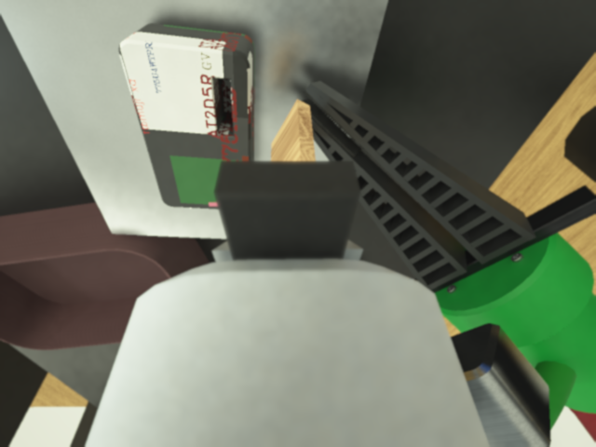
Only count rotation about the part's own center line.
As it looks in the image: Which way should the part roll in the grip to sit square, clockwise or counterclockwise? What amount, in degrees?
28° counterclockwise
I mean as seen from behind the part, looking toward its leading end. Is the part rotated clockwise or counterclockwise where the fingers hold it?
clockwise
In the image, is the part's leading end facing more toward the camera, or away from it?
away
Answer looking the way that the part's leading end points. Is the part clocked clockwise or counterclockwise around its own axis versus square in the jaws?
clockwise
